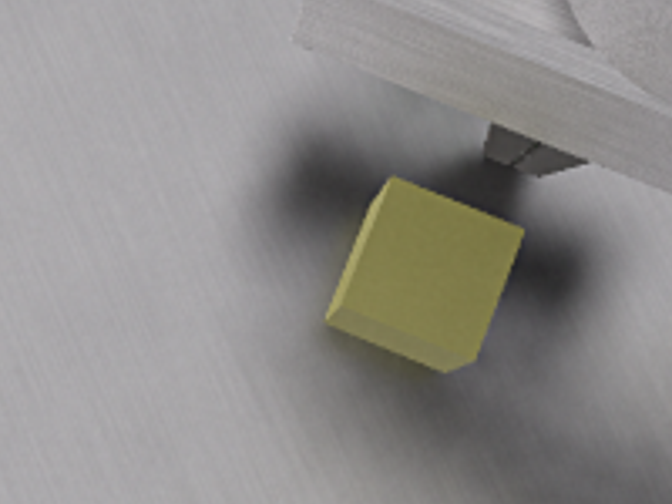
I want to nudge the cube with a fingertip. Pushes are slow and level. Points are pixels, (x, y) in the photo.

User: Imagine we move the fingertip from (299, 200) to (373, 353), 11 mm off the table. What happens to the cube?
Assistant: It slides, and turns counterclockwise by about 40° (seen from above).
